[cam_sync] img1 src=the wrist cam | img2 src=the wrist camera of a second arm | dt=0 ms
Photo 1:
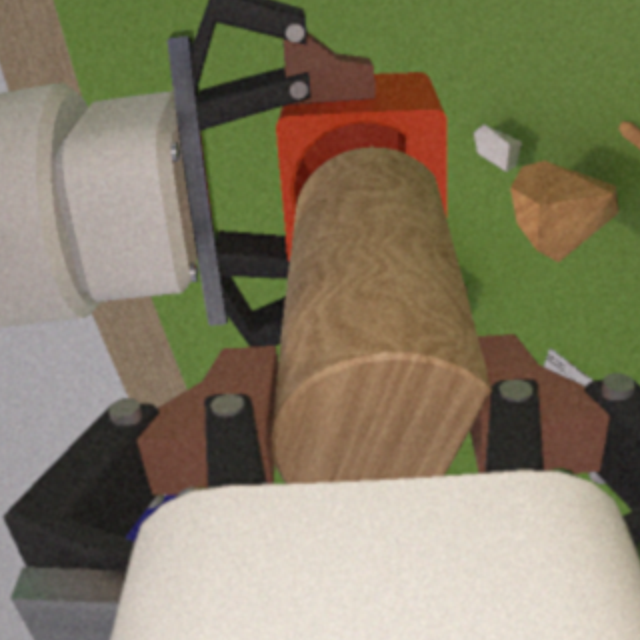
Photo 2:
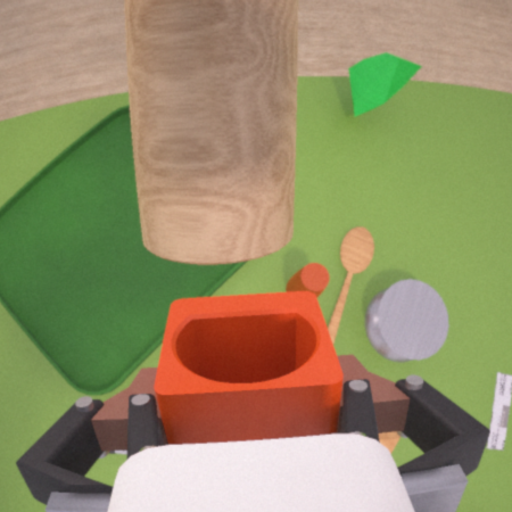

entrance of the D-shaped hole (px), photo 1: (364, 191)
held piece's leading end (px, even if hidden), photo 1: (372, 217)
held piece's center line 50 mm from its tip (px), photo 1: (382, 348)
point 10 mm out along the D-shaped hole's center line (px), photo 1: (365, 207)
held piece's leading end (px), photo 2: (217, 234)
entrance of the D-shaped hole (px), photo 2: (245, 334)
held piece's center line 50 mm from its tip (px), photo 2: (211, 12)
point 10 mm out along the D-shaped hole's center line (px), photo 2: (243, 301)
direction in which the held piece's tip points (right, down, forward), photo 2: [0.00, 0.82, 0.57]
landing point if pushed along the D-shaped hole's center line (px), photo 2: (226, 333)
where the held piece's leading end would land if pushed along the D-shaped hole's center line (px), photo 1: (369, 173)
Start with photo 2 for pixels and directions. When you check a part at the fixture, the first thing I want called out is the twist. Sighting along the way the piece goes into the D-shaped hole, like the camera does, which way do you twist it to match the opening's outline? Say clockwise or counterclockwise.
counterclockwise
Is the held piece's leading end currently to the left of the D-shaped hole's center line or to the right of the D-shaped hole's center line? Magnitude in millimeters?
left, 5 mm
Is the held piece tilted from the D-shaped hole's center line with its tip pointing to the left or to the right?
left
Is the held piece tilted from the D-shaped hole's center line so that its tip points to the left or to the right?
left
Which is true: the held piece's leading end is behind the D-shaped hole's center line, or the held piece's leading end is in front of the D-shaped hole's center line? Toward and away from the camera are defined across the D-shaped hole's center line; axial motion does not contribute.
behind
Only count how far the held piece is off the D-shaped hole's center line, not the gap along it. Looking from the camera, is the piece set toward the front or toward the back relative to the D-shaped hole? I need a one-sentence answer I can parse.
It is set toward the back.
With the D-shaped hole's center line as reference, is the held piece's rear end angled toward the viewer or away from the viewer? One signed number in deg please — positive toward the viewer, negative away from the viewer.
0
